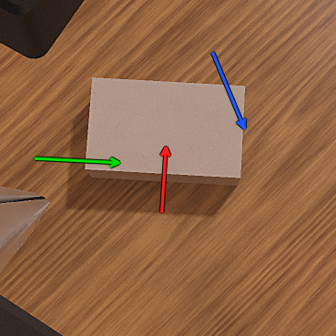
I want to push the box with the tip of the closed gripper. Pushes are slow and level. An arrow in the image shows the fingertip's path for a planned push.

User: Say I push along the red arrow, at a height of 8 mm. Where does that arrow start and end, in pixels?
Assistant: From [161, 211] to [165, 147]

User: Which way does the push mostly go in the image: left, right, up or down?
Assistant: up

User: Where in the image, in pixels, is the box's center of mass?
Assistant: [166, 132]

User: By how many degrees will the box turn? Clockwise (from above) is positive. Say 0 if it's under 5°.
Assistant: 0
